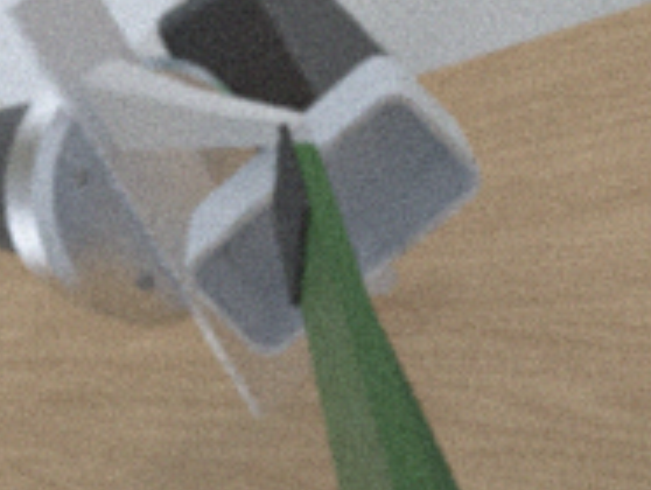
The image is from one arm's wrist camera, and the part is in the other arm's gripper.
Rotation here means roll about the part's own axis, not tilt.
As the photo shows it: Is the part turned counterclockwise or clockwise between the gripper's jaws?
Counterclockwise
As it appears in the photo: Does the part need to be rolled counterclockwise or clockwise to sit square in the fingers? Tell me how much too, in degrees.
13° clockwise
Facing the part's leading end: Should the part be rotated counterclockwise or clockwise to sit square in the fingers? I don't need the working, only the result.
Clockwise
